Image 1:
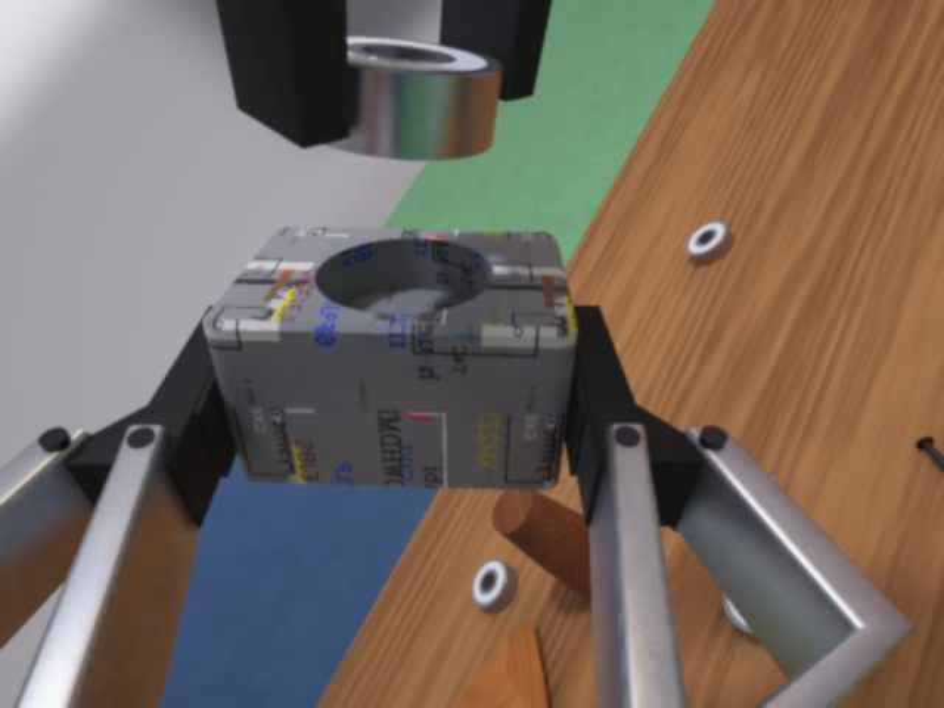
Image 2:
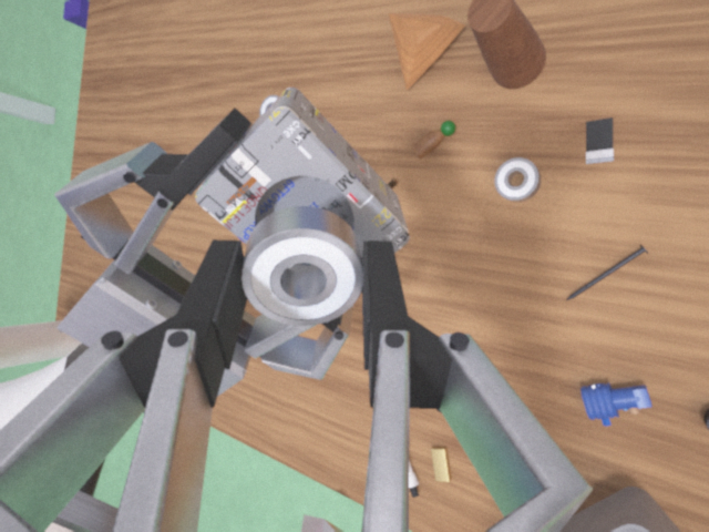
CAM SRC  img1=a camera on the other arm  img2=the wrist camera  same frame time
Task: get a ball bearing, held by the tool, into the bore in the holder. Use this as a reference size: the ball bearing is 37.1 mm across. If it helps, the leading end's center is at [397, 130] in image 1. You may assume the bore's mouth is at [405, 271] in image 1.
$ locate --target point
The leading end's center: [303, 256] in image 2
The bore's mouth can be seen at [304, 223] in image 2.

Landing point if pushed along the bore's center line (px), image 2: [308, 218]
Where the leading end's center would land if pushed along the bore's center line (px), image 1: [405, 267]
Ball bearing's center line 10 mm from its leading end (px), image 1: [400, 74]

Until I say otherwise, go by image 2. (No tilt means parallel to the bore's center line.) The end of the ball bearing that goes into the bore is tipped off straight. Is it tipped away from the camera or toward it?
toward
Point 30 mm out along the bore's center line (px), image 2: [299, 263]
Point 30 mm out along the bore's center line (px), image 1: [397, 125]

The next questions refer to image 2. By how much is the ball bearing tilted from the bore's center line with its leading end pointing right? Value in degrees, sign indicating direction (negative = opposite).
-3.9

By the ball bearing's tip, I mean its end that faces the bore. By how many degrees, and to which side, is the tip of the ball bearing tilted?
3.9° to the left
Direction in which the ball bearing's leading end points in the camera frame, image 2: [-0.09, -0.59, 0.80]
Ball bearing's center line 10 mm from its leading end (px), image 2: [303, 274]
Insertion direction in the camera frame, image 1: [-0.01, 0.84, 0.54]

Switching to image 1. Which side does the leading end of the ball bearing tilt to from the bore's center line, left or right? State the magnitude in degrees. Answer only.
Left, 5.6°

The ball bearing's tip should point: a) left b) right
b
